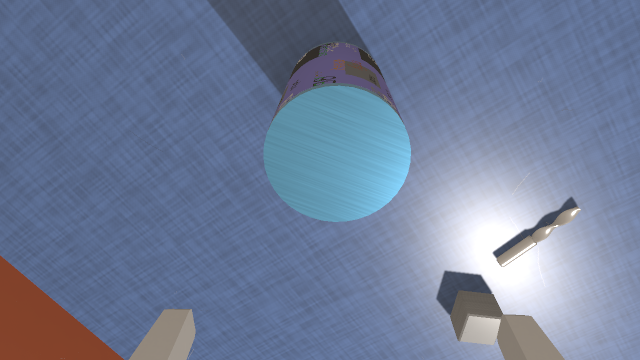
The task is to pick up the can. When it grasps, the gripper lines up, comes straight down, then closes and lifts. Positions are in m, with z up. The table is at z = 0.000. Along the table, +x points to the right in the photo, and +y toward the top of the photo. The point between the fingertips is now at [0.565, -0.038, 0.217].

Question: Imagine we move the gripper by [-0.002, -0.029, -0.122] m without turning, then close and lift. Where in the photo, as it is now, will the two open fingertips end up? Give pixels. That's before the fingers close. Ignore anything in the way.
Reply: [263, 196] and [408, 197]

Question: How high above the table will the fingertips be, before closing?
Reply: 0.095 m

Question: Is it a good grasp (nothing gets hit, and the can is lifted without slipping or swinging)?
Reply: No.

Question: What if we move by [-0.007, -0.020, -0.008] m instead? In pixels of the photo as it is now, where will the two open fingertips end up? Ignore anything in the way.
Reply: [186, 351] and [452, 356]
